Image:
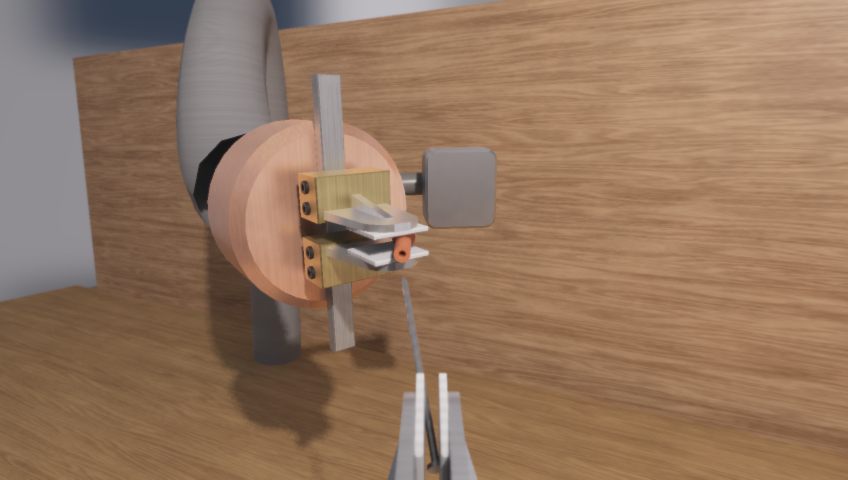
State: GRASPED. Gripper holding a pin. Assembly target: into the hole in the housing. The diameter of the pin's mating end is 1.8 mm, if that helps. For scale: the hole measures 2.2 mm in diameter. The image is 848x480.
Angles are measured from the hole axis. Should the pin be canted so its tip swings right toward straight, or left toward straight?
Right
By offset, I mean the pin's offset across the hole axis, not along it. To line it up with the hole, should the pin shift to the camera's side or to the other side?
the camera's side
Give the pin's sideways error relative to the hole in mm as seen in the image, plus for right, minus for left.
+1 mm
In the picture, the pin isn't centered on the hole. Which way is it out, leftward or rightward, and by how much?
Rightward, 1 mm
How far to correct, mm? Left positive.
1 mm
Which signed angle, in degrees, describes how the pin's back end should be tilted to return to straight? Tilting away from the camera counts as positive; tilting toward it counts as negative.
-28°
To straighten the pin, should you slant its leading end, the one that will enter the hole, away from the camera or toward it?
away
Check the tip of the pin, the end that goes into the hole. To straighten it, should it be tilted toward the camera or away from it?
Away from it
